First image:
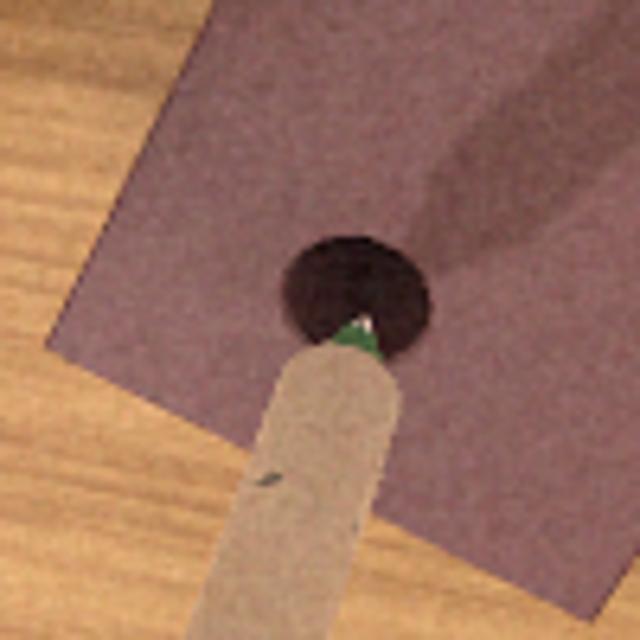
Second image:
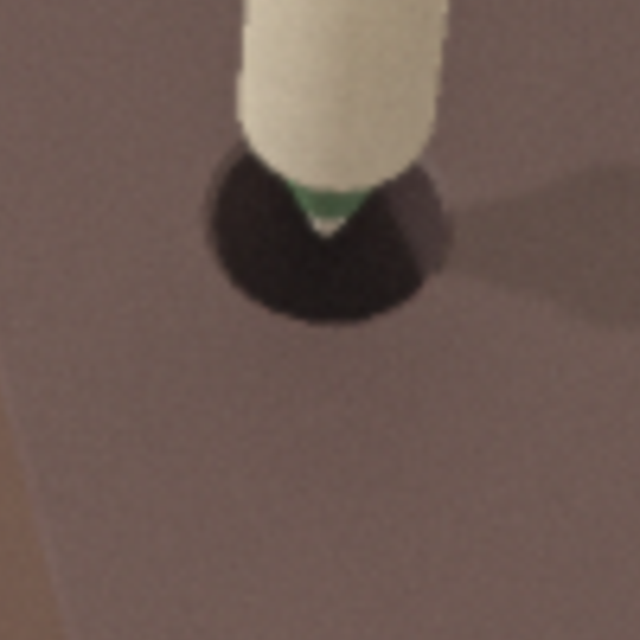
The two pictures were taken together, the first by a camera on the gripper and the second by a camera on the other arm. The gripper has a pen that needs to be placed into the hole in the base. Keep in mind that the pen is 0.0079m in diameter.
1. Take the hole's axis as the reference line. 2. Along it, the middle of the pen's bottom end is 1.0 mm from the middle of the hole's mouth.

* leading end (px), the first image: (364, 321)
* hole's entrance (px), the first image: (356, 302)
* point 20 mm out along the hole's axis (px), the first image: (300, 465)
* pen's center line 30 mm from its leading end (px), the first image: (277, 579)
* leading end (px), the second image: (326, 226)
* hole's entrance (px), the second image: (329, 218)
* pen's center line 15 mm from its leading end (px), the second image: (343, 35)
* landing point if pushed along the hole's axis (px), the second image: (325, 239)
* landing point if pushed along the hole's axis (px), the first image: (366, 313)

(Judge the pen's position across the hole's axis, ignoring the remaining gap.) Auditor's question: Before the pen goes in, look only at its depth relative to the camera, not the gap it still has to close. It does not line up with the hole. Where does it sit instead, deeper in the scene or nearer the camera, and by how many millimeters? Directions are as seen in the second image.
Nearer the camera, 1.0 mm
